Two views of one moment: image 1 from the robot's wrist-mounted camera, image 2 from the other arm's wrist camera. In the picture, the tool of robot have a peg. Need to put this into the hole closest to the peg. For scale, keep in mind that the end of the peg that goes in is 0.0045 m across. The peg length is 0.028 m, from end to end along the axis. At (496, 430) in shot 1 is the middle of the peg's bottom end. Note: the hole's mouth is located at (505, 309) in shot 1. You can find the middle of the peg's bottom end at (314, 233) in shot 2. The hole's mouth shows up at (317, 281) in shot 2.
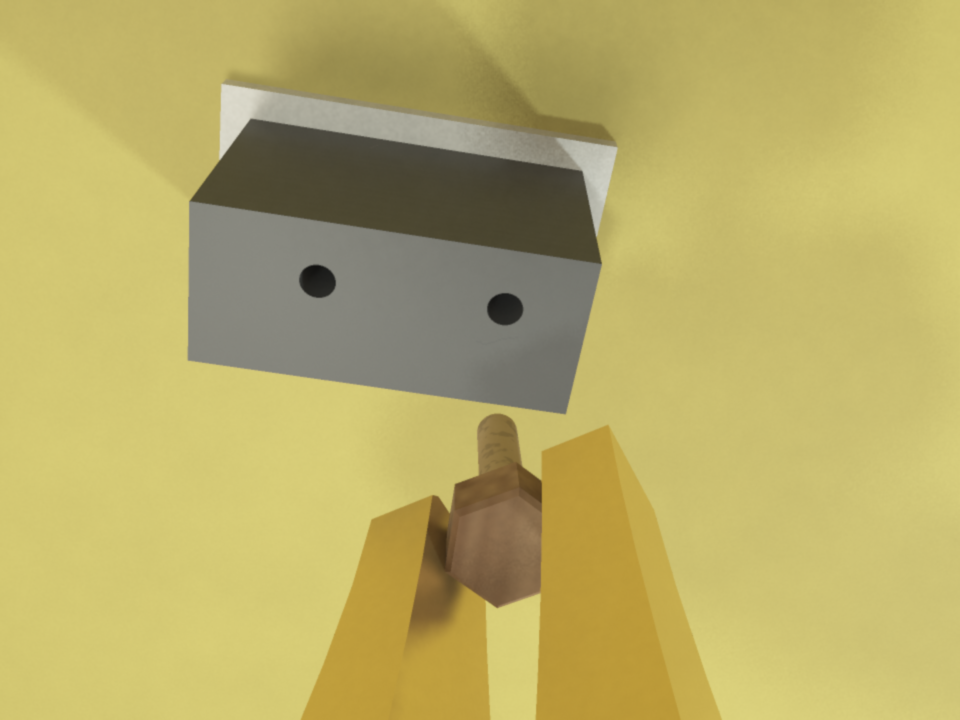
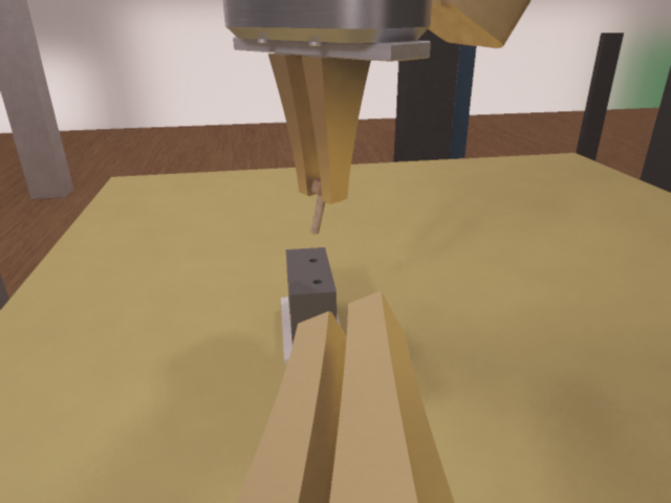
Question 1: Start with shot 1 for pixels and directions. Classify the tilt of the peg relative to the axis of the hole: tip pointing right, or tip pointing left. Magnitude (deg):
Left, 2 degrees
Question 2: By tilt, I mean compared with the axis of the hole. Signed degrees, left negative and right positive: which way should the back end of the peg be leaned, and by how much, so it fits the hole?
-2°
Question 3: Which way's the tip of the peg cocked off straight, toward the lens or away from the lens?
Away
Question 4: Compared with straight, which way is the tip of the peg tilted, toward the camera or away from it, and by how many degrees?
Away from the camera, 12°
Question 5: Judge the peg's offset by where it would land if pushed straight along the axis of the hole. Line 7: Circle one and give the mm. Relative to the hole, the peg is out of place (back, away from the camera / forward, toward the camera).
Back, away from the camera, 0.8 mm
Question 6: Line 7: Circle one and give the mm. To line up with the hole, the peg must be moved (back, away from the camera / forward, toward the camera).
Forward, toward the camera, 0.8 mm
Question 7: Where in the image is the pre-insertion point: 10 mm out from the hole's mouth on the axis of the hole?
(505, 345)
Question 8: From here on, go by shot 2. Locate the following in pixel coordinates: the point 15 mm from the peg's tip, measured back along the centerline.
(320, 205)
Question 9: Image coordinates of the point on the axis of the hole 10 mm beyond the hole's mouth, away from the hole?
(317, 265)
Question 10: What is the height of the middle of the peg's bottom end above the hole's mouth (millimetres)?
28.0 mm
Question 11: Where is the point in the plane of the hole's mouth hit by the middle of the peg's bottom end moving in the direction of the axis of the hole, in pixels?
(315, 281)
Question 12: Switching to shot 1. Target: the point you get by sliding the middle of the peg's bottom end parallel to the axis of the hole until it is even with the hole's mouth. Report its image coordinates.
(497, 314)
